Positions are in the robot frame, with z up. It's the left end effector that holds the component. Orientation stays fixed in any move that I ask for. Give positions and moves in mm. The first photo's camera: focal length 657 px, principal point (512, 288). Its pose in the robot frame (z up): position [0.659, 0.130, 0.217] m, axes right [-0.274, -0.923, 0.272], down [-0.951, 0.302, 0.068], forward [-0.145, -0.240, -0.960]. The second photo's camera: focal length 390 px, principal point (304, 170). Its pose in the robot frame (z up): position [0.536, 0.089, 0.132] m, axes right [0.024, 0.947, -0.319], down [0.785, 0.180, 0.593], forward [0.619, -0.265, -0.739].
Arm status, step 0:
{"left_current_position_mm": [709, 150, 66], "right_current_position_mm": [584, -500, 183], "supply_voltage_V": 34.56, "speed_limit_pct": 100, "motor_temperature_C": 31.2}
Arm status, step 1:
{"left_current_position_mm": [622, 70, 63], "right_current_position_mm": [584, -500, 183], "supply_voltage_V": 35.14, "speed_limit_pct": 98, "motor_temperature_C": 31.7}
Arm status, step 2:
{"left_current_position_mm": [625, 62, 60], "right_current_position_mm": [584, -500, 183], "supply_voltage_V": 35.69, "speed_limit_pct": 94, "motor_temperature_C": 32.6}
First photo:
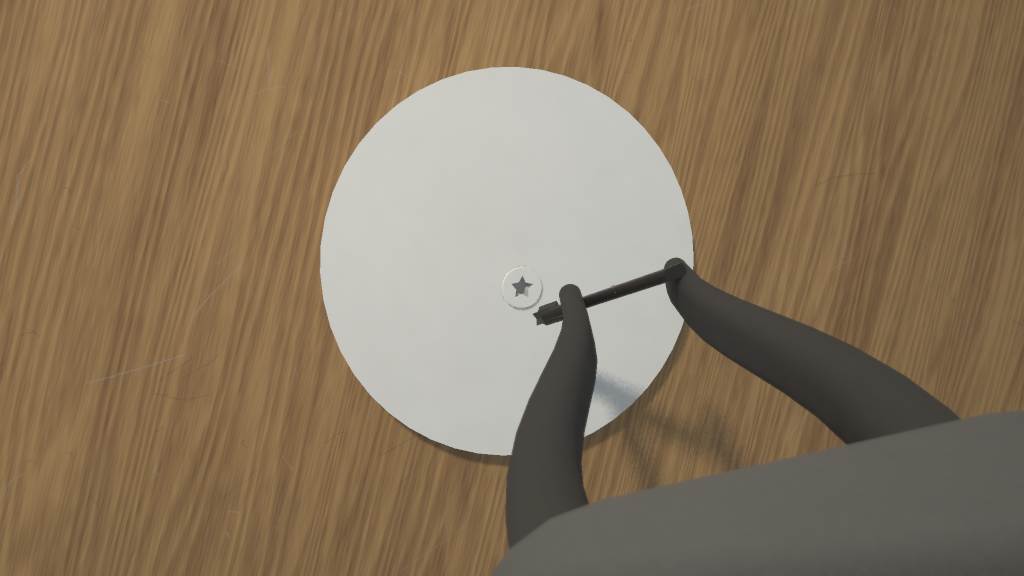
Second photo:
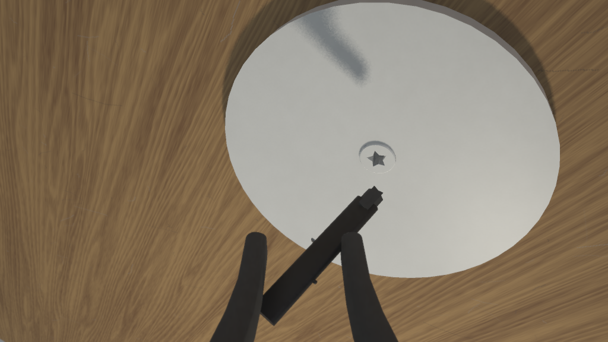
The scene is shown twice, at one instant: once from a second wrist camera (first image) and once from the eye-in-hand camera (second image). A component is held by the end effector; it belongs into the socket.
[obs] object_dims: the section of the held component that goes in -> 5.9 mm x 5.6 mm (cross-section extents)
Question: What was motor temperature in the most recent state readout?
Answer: 32.6 C
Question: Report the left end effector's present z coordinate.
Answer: 60
